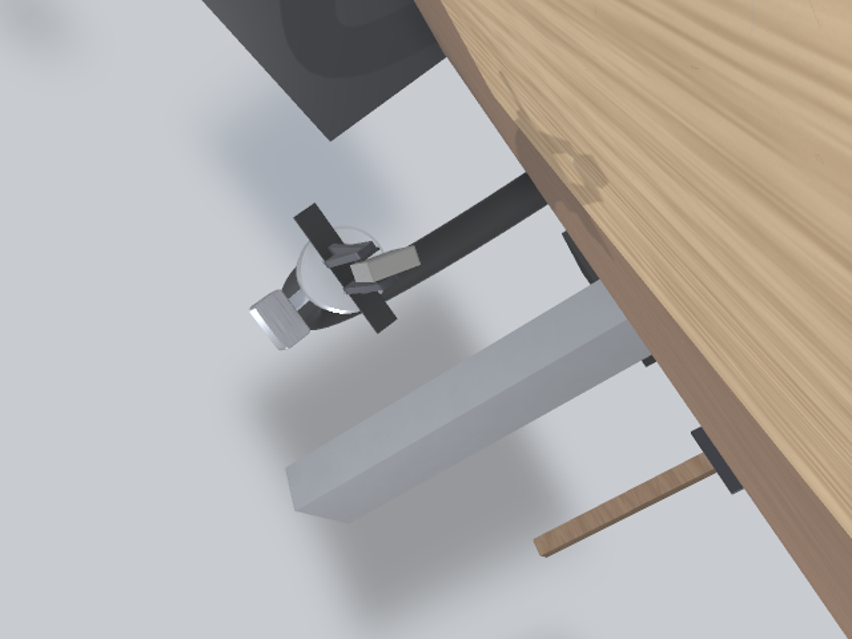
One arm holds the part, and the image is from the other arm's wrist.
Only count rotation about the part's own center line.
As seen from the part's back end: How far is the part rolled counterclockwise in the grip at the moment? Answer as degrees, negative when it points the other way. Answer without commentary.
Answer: 15.7
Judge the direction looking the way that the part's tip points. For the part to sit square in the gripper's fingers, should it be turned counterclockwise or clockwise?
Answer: clockwise
